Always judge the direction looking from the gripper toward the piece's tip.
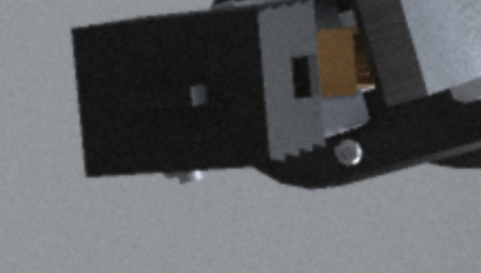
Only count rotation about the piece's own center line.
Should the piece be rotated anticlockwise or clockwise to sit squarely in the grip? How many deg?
Clockwise, 12 degrees
